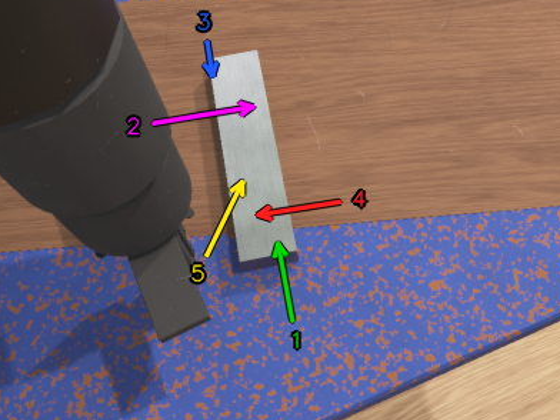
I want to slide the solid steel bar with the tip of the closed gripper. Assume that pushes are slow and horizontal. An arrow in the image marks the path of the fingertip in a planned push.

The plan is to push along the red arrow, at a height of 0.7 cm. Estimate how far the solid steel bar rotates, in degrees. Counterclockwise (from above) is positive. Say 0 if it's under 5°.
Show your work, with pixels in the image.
The push goes from (339, 201) to (258, 214).
In the image, it goes mostly left.
The center of mass is at (251, 153).
The push's line passes below the center of mass.
Pushing left, below the center of mass, turns it clockwise.
Answer: -20
